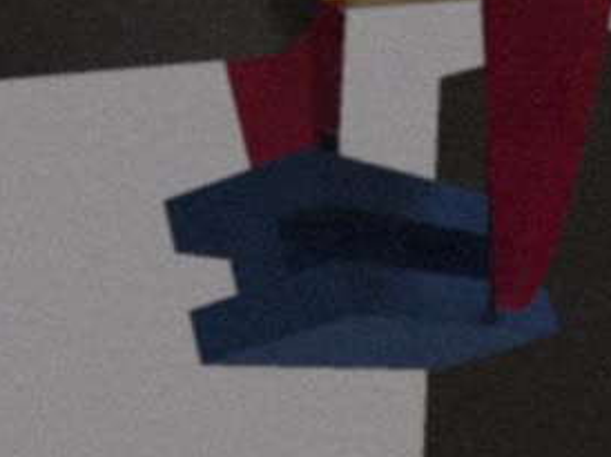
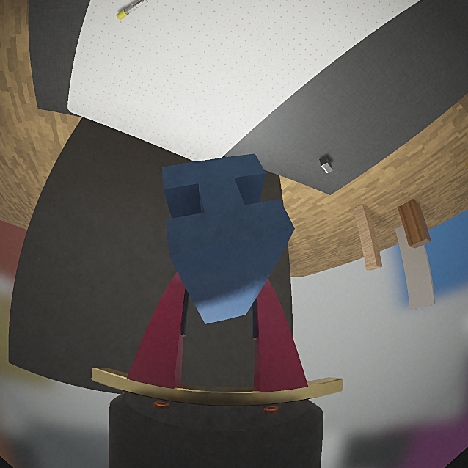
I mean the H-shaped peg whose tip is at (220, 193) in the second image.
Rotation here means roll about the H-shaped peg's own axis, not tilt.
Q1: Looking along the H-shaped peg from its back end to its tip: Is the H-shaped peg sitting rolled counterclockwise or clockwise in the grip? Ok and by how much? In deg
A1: 16 deg clockwise
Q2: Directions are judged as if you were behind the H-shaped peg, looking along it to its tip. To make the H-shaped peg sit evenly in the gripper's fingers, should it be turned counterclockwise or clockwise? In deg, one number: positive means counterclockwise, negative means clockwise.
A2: 16
